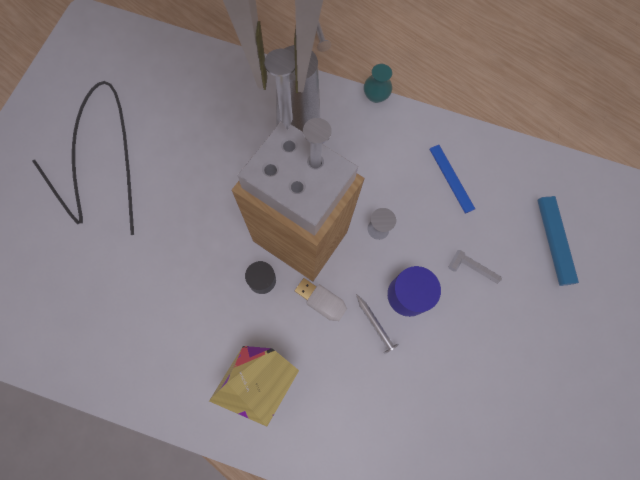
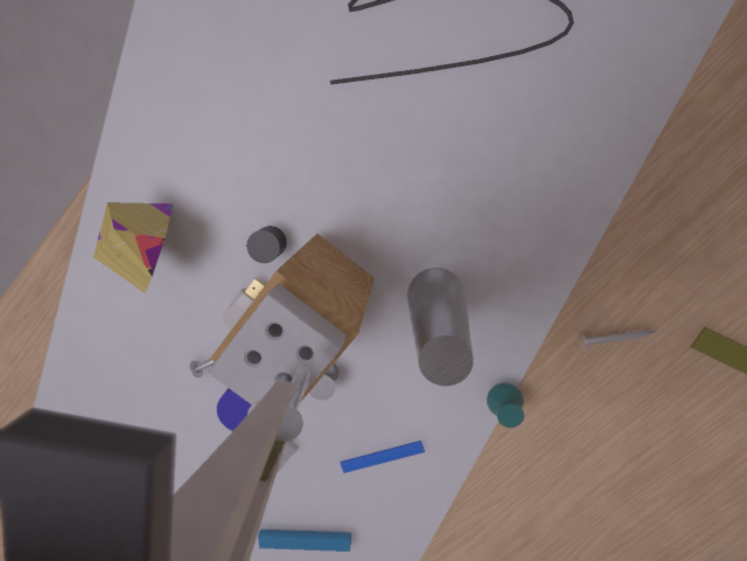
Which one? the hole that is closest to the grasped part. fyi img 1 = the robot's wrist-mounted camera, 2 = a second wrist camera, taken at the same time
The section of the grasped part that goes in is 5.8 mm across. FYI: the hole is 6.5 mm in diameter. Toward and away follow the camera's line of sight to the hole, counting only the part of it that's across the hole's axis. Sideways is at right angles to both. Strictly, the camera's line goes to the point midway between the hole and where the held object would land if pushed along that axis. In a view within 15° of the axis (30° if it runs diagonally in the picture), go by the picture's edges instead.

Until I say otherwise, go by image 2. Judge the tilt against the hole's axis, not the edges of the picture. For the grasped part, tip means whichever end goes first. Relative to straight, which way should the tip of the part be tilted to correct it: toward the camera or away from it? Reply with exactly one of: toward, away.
toward

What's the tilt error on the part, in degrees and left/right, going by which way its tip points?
2° left

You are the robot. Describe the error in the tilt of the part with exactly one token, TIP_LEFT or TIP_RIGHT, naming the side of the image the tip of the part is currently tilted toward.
TIP_LEFT

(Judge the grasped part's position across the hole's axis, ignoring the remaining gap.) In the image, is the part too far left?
No
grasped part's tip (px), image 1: (287, 128)
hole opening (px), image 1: (289, 145)
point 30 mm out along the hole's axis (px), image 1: (286, 112)
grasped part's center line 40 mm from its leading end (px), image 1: (281, 72)
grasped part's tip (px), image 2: (306, 364)
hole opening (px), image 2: (305, 354)
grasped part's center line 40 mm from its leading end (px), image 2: (286, 414)
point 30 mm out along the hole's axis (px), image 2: (288, 386)
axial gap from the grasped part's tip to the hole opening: 11.2 mm
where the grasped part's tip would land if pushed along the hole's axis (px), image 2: (311, 353)
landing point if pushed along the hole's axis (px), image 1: (288, 140)
